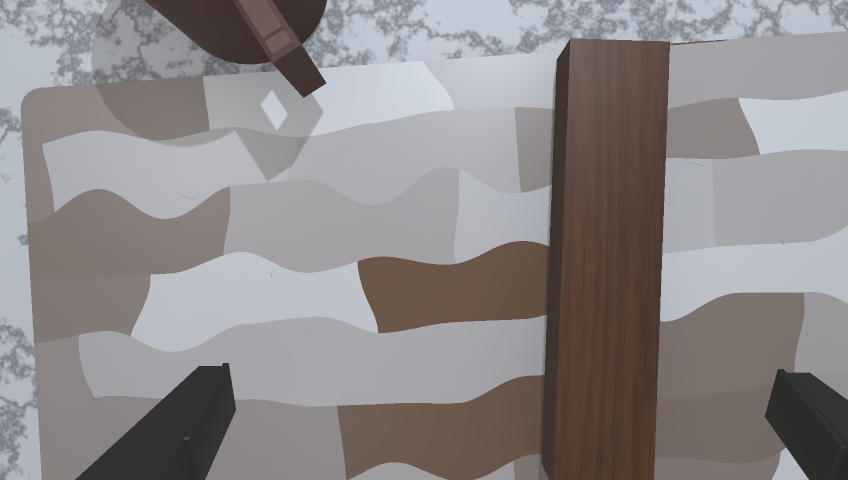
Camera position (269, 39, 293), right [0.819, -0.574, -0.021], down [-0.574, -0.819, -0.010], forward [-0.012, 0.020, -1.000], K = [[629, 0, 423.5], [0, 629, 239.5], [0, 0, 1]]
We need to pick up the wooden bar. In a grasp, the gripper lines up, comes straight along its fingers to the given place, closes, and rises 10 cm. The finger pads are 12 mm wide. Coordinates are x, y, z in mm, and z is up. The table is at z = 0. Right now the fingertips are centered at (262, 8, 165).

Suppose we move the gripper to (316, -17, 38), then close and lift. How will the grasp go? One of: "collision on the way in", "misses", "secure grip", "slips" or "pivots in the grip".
misses

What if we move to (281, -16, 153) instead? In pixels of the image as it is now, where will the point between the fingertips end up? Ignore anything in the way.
(628, 419)

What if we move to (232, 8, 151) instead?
(385, 450)

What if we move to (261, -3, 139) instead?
(512, 406)

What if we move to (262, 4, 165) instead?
(510, 405)

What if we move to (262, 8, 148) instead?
(492, 373)

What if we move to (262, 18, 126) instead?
(462, 324)

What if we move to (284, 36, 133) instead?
(494, 223)

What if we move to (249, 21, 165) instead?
(410, 373)
